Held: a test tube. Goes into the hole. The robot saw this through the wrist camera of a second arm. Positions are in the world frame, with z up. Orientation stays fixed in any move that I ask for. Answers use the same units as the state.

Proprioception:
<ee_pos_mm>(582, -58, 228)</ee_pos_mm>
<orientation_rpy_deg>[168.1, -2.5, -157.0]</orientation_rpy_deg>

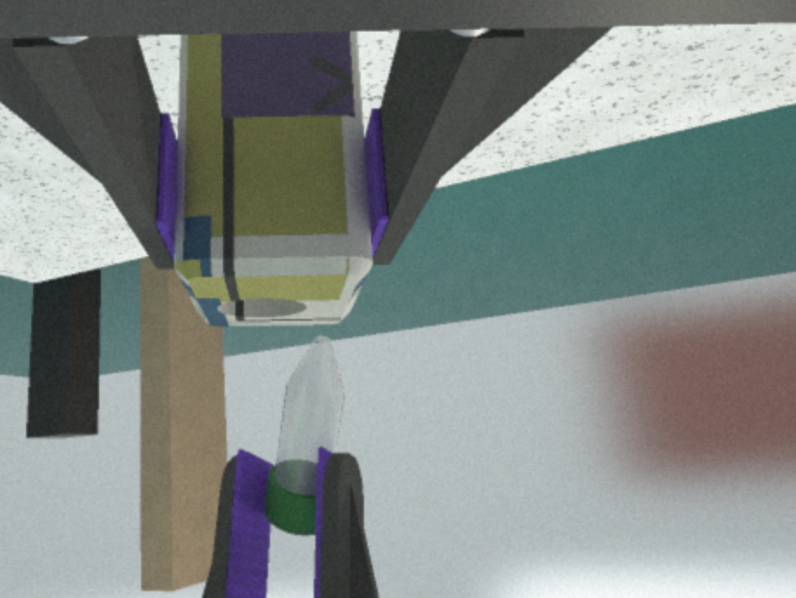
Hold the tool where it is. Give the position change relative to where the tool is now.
(0, 0, 0)
